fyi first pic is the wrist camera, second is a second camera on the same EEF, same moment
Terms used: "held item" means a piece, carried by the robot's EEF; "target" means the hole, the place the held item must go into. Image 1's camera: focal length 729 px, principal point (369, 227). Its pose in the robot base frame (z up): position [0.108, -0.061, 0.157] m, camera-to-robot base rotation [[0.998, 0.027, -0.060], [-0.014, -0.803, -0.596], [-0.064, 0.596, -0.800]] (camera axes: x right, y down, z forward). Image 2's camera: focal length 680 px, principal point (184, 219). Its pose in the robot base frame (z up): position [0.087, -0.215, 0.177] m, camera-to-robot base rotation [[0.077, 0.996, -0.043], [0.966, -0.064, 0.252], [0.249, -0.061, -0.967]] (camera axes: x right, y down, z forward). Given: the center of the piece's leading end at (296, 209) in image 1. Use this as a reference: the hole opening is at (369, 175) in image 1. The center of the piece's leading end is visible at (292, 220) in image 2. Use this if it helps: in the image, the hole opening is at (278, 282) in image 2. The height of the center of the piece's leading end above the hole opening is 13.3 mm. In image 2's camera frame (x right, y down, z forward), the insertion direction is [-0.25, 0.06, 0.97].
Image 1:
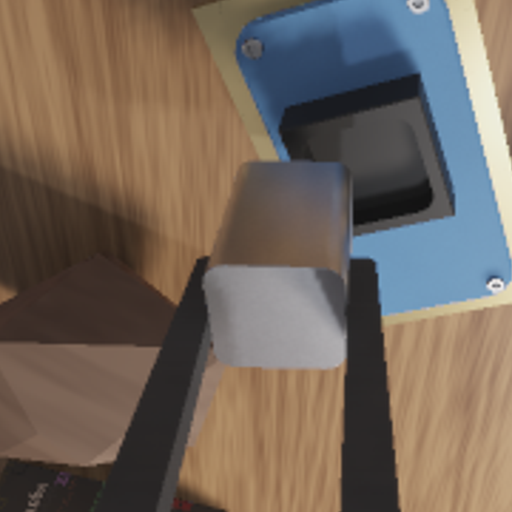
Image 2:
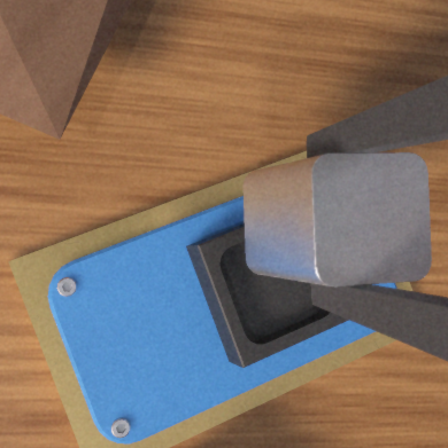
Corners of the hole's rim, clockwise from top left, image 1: (296, 140), (408, 113), (438, 208), (334, 230)
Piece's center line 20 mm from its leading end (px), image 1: (286, 267)
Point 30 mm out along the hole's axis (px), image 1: (359, 258)
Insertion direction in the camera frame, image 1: [0.06, -0.60, 0.80]
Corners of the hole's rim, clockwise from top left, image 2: (214, 253), (304, 217), (339, 310), (250, 350)
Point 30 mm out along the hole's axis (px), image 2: (333, 286)
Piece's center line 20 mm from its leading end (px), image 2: (334, 219)
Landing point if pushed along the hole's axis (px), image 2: (271, 224)
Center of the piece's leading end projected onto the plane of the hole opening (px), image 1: (304, 175)

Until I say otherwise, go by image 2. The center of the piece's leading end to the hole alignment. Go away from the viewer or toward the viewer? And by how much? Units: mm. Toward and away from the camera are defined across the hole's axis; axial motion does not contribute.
Away, 1 mm

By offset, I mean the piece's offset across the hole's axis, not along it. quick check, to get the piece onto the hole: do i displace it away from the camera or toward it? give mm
away from the camera, 1 mm

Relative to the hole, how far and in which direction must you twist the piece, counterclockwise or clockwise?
Twist it 18° counterclockwise.

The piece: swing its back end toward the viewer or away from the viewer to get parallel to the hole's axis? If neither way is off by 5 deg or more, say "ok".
ok

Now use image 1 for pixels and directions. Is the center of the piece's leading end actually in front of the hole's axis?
No
